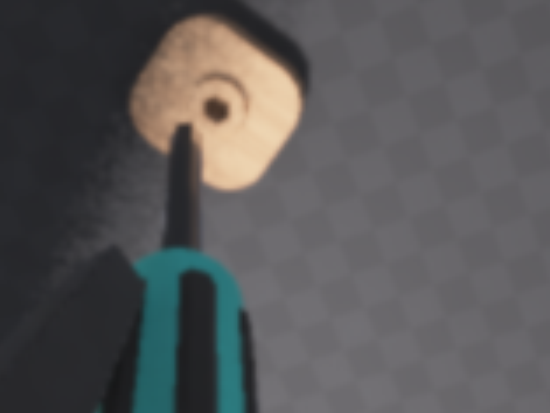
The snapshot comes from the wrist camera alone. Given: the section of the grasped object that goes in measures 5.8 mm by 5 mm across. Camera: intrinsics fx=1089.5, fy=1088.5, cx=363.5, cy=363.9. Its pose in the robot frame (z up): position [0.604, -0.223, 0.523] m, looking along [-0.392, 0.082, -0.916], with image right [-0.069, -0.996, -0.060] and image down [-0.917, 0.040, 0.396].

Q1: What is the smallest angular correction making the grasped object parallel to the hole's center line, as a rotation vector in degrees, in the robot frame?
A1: [-10, 7, 0]

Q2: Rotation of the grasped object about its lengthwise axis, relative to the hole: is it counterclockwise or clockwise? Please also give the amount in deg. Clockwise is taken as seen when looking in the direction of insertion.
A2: Hard to tell from this view: probably between 34° clockwise and 4° clockwise. A closer look or another angle would help.

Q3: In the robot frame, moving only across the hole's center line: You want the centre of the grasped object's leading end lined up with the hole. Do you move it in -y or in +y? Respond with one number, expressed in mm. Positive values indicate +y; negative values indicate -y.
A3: 1.7

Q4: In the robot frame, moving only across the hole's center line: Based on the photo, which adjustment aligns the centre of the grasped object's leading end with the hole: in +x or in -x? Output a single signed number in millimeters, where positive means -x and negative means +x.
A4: 1.8

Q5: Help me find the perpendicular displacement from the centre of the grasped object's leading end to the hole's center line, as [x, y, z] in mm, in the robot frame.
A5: [-1.8, 1.7, 0.0]

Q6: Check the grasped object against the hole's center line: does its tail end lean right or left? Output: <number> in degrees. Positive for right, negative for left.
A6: 11

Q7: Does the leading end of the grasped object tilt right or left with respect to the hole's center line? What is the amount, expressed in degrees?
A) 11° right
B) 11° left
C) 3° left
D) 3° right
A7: B

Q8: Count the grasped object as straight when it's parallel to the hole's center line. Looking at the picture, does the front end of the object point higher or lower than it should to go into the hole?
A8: higher
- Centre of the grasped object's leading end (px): (186, 136)
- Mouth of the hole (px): (216, 109)
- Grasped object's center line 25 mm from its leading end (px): (184, 185)
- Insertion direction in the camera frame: [0.06, -0.40, 0.92]
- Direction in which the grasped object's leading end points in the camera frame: [-0.13, -0.50, 0.86]

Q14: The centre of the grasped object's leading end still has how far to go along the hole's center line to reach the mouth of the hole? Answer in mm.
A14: Unclear from nearly end-on: roughly 26 to 51 mm. A side view would help.
